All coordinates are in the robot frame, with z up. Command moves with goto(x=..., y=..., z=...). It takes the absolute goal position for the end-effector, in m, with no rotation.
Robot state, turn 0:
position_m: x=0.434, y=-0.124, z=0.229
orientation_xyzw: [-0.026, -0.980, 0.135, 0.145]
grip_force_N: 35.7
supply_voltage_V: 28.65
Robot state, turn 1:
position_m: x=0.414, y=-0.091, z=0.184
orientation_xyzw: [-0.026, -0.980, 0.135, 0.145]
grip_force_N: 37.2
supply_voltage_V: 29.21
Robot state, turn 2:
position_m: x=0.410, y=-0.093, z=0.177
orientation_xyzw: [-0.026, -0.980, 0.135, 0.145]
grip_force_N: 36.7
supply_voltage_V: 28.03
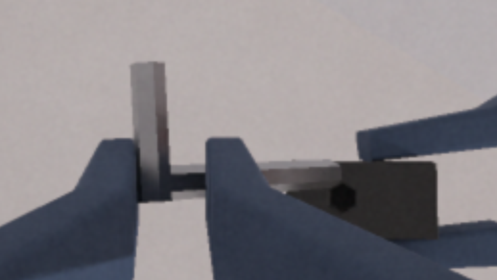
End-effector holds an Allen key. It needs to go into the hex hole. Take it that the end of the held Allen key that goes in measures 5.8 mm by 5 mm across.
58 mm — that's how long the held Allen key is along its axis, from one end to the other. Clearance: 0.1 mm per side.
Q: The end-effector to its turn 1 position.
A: goto(x=0.414, y=-0.091, z=0.184)
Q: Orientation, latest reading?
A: [-0.026, -0.980, 0.135, 0.145]
